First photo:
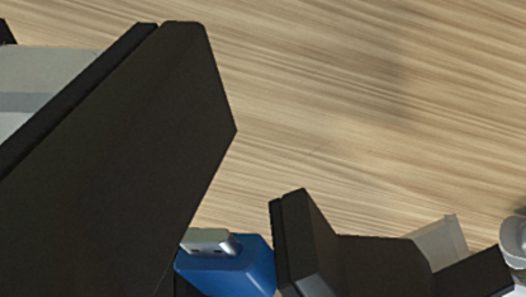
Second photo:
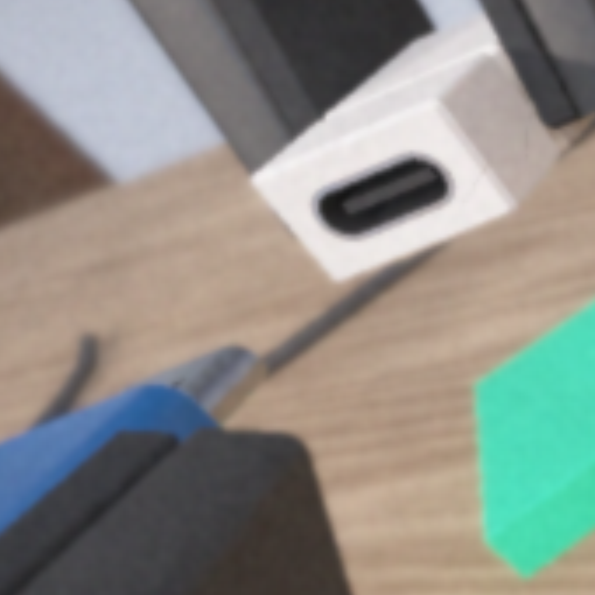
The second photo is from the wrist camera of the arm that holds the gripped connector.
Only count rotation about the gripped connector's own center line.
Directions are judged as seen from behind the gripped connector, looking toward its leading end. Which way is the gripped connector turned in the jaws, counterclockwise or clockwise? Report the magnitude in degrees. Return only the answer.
25° counterclockwise
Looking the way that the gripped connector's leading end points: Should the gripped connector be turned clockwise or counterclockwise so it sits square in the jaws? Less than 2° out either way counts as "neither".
clockwise
